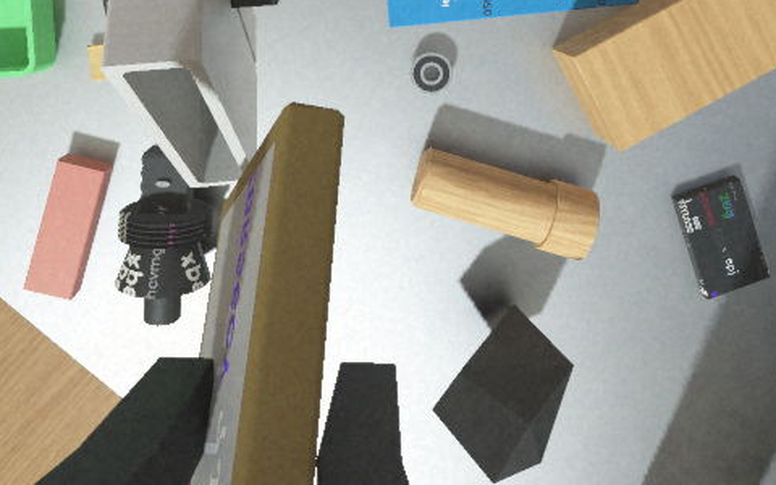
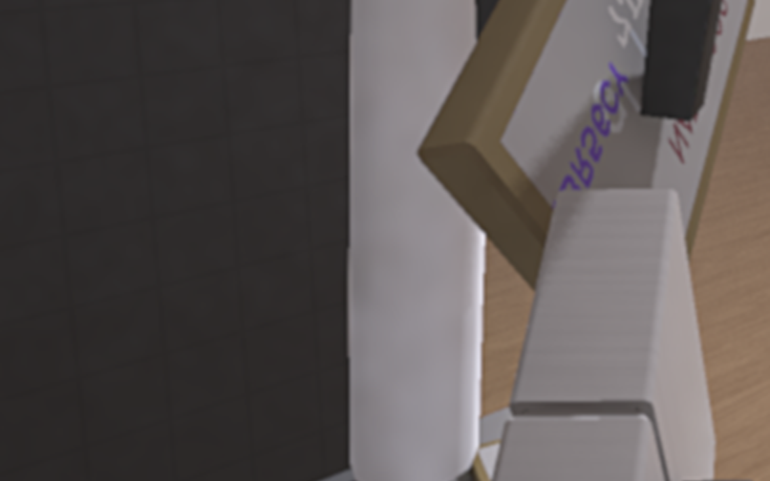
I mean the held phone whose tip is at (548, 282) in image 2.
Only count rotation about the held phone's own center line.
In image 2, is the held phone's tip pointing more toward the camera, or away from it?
toward
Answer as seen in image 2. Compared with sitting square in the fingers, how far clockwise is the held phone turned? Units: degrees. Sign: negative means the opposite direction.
-22
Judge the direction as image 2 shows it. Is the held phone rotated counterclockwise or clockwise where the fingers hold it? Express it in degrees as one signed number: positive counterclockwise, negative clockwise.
22
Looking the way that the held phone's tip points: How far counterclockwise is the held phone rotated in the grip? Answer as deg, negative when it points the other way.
-22
